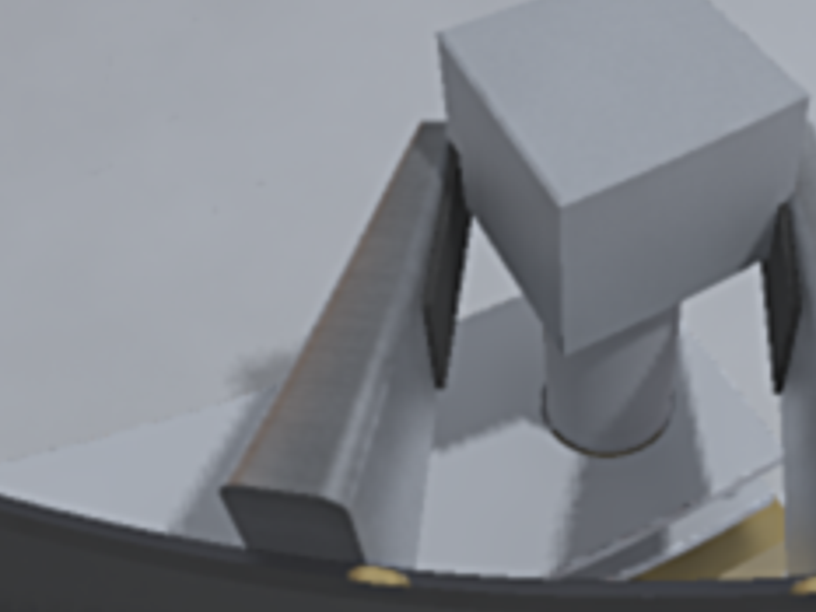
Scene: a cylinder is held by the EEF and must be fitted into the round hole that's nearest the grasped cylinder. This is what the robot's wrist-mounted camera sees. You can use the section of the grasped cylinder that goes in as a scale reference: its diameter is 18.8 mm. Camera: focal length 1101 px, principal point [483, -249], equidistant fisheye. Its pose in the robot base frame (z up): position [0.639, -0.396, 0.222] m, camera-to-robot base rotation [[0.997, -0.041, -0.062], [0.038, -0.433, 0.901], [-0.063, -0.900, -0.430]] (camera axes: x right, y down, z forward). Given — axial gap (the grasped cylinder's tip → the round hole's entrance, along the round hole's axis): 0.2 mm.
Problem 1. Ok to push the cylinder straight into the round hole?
Yes. It's lined up and straight, so push it straight in.
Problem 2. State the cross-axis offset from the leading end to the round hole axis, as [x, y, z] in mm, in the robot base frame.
[-0.1, 0.0, 0.0]
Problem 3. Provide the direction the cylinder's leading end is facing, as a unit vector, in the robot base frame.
[0.00, 0.00, -1.00]
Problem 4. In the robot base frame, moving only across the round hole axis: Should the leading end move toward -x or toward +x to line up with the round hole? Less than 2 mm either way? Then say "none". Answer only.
none
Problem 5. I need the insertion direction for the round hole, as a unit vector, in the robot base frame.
[0.00, 0.00, -1.00]
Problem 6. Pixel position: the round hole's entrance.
[607, 401]
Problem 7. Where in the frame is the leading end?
[608, 400]
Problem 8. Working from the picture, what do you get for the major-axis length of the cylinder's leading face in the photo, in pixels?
124
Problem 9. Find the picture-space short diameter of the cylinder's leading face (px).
100
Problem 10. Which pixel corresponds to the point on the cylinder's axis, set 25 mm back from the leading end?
[611, 310]
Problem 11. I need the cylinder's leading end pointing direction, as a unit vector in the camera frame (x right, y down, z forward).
[0.06, 0.90, 0.43]
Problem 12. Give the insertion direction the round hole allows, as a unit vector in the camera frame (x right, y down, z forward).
[0.06, 0.90, 0.43]
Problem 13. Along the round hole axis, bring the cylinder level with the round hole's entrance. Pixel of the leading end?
[608, 401]
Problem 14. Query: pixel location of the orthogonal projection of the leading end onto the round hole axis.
[607, 401]
